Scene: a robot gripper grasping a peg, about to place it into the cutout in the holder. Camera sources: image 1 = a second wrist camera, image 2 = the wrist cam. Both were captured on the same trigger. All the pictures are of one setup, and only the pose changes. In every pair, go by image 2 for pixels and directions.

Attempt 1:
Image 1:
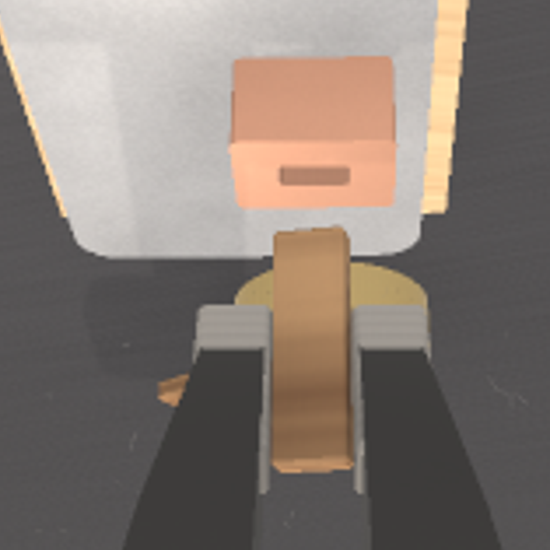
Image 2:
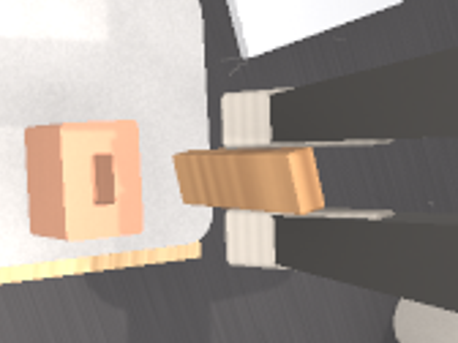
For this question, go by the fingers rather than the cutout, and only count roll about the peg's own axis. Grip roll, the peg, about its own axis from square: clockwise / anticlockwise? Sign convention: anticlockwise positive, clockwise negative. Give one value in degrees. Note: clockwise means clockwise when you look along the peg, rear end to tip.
13.0

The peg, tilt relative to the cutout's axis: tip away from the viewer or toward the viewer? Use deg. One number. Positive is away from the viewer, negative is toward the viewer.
5.6

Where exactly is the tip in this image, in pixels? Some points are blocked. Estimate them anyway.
[186, 176]

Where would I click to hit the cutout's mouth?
[103, 179]

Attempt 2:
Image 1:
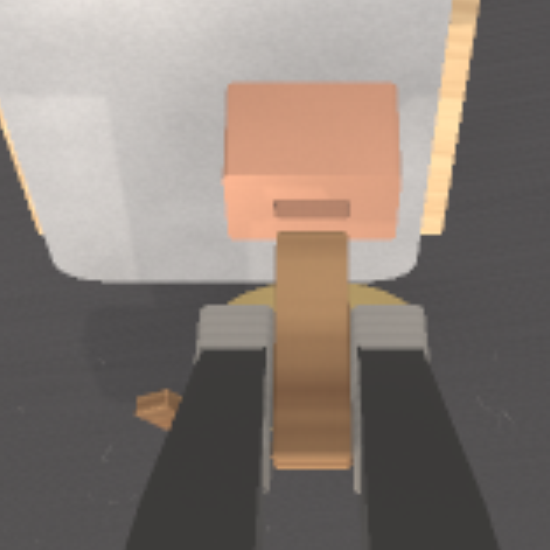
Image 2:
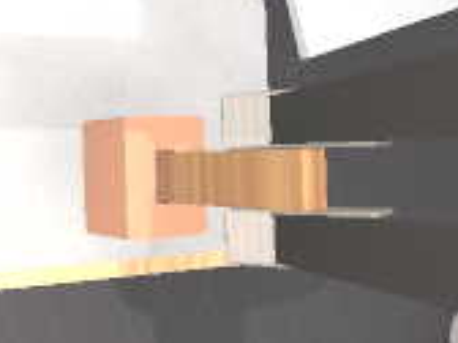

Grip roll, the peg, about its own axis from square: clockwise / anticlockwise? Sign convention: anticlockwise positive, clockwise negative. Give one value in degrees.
0.0

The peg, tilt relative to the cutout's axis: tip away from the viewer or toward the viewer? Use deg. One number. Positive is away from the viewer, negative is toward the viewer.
0.0

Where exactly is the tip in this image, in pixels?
[181, 177]

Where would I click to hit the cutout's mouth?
[166, 176]

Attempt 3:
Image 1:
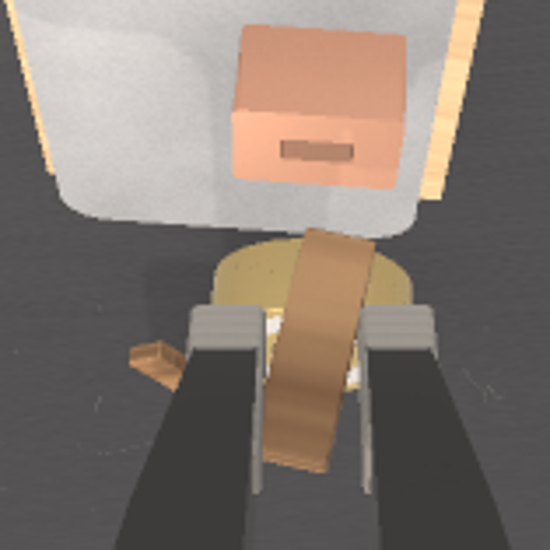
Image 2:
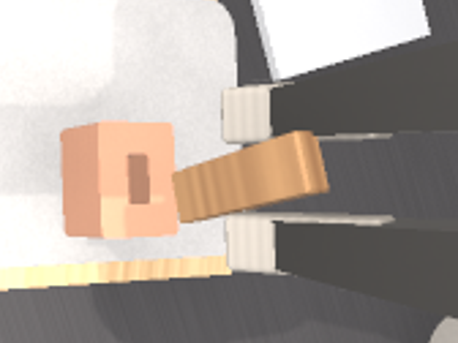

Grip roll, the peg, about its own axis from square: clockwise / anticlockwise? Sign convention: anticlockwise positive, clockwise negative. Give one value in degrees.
0.0

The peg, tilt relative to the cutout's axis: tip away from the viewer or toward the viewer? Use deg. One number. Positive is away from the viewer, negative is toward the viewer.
0.2

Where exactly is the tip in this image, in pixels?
[183, 197]

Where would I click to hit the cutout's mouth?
[138, 179]

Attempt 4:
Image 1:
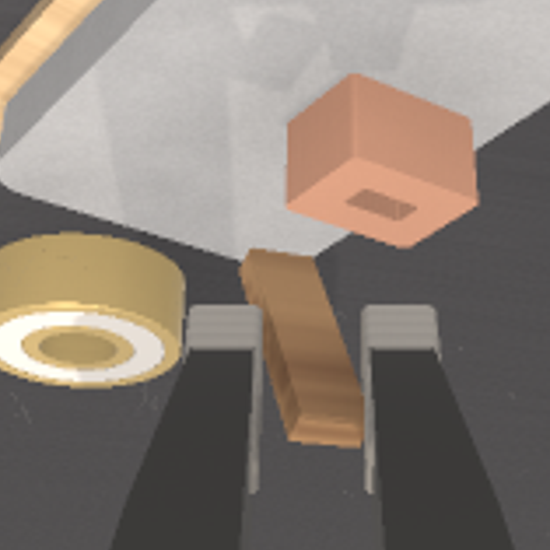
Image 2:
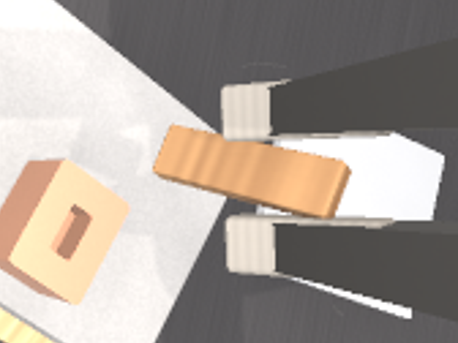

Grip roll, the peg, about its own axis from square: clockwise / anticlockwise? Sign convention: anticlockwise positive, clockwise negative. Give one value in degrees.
-22.4

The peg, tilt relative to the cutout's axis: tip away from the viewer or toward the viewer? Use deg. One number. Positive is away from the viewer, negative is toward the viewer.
-22.4

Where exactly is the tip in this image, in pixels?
[165, 151]

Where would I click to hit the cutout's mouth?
[71, 232]

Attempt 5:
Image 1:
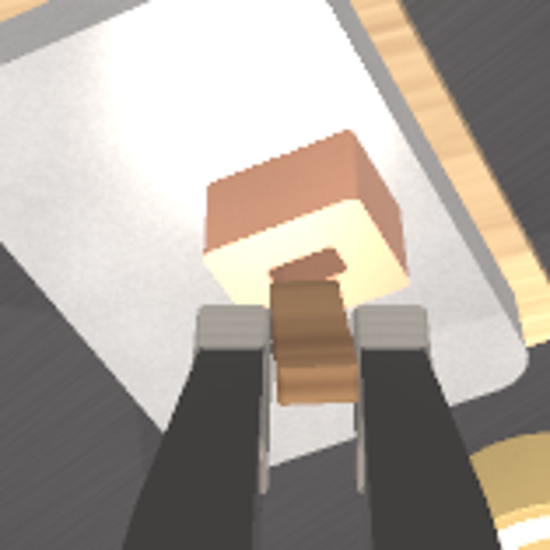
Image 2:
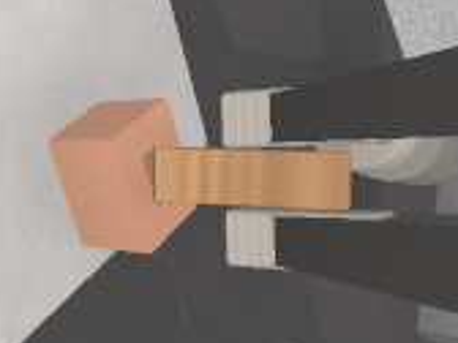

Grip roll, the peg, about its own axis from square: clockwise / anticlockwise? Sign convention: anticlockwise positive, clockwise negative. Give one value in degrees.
1.4

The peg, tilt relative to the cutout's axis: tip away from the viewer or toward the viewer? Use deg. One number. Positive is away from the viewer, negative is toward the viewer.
-25.8

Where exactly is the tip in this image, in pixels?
[154, 173]

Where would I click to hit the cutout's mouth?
[157, 175]

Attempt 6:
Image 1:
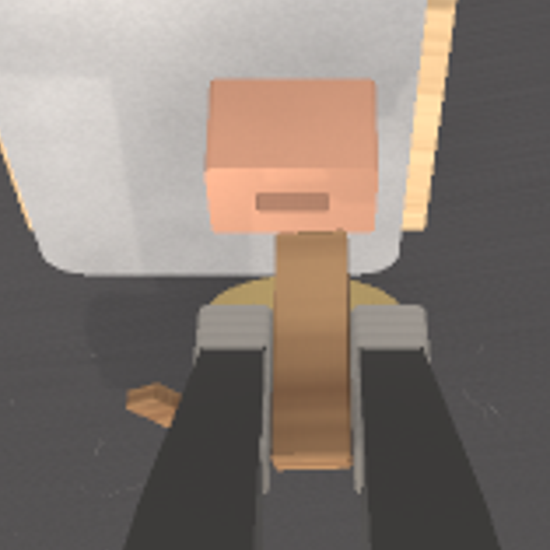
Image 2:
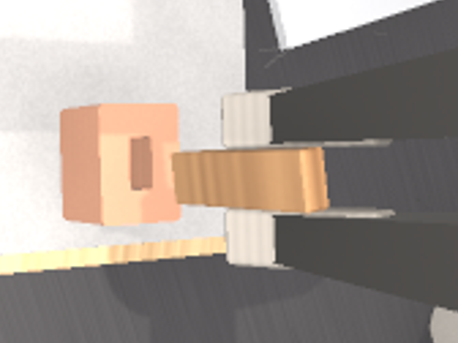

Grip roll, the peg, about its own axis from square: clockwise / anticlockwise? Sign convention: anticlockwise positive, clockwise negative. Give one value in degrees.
5.5

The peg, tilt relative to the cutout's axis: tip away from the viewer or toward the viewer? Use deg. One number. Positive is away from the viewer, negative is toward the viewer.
0.0

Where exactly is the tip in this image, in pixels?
[181, 177]

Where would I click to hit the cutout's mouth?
[141, 163]
